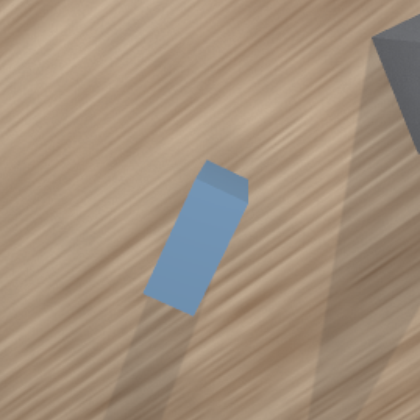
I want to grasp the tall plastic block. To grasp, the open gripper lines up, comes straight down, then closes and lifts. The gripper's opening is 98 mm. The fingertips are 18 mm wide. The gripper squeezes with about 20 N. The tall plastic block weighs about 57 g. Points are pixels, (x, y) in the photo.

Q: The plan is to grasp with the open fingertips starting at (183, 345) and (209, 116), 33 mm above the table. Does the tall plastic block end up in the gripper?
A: Yes.
